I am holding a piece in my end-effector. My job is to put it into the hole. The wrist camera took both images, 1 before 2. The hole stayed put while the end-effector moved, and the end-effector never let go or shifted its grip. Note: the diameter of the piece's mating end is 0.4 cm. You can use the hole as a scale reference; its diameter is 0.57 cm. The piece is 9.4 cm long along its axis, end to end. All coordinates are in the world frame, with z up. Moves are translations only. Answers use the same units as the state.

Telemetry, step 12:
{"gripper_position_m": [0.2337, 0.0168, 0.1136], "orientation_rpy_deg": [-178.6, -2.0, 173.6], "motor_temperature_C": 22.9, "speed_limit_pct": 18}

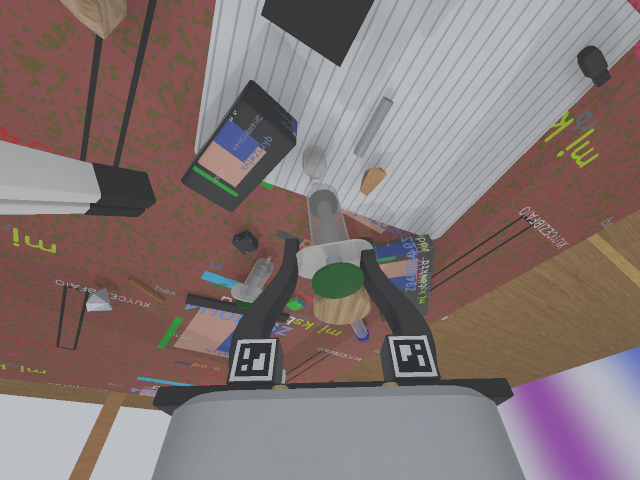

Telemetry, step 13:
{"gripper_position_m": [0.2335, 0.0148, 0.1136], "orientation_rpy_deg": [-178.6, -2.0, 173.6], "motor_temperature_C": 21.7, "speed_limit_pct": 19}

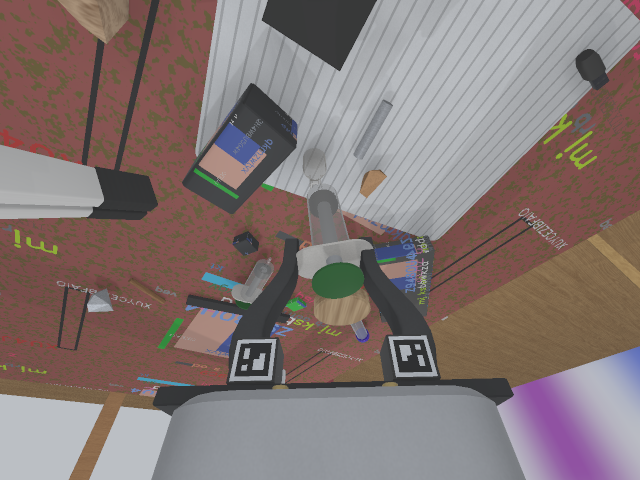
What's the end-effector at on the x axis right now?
0.2335 m

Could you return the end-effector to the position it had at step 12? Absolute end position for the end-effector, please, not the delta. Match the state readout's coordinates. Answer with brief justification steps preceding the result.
Now at [0.2335, 0.0148, 0.1136]
Move by [0.0002, 0.0020, 0.0000]
x: 0.2335 + 0.0002 = 0.2337
y: 0.0148 + 0.0020 = 0.0168
z: 0.1136 + 0.0000 = 0.1136
=> [0.2337, 0.0168, 0.1136]
